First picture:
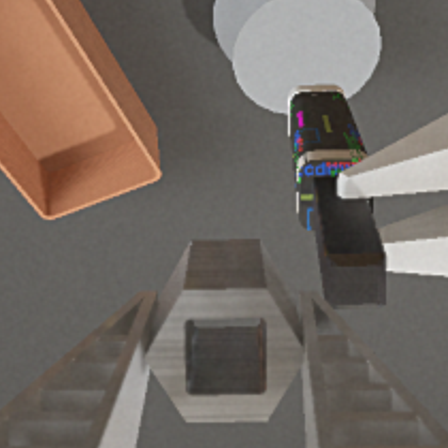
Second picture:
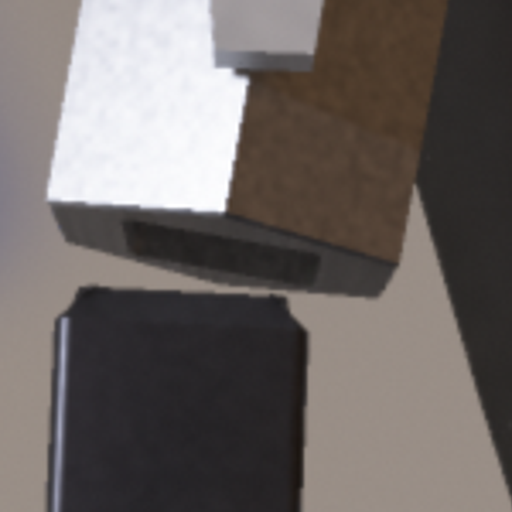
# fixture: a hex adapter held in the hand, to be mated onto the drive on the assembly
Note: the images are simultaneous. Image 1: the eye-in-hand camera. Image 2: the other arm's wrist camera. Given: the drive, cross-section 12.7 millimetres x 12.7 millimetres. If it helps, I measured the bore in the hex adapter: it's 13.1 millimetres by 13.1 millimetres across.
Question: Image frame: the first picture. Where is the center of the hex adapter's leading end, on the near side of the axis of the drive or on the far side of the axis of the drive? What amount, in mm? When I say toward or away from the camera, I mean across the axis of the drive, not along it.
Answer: Near side, 4.0 mm
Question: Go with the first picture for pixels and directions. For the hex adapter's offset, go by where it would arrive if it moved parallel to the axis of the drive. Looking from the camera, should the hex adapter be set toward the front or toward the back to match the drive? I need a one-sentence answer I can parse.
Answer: It should be set toward the back.
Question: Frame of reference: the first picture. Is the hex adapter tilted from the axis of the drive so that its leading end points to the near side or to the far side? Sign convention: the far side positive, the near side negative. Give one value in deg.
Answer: 8
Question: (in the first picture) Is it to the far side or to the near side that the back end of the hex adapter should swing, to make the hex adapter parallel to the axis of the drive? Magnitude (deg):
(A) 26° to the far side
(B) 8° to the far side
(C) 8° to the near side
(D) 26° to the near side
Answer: B
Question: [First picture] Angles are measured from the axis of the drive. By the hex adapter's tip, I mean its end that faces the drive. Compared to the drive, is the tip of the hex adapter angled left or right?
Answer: Left.
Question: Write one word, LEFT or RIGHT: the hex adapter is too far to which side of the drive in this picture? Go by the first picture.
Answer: LEFT
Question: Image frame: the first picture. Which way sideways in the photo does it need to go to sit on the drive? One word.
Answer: right
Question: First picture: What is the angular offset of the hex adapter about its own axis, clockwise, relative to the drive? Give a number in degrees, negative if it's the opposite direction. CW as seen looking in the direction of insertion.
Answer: 2
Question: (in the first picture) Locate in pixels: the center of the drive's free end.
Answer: (356, 285)
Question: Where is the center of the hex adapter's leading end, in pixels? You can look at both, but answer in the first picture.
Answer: (226, 295)
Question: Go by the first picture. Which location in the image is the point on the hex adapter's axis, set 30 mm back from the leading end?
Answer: (226, 352)
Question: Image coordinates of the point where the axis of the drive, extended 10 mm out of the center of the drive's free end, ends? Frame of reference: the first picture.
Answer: (361, 307)
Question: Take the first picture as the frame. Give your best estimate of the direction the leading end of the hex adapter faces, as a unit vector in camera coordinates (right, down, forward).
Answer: [-0.04, -0.27, 0.96]
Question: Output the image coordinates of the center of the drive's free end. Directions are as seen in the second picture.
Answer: (181, 307)
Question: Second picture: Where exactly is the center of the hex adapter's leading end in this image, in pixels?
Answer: (221, 254)
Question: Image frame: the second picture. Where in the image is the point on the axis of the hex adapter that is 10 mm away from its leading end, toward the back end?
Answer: (248, 106)
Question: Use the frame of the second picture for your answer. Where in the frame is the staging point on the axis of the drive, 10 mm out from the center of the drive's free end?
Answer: (189, 118)
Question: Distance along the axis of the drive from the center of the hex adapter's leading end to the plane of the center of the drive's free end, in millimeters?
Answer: 8.6 mm
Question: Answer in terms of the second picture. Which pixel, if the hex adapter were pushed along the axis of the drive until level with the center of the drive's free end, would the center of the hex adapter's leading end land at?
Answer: (216, 383)
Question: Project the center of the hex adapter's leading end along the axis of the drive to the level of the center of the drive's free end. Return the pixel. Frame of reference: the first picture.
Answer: (228, 276)
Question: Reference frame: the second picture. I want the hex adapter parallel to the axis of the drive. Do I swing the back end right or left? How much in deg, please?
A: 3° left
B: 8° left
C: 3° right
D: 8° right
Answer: B
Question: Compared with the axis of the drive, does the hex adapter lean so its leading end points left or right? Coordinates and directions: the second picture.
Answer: Left
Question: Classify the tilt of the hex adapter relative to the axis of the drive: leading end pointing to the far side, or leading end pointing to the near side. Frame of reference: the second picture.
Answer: Far side
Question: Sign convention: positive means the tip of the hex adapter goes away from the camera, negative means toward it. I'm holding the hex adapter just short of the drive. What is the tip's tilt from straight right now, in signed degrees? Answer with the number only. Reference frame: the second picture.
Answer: 2
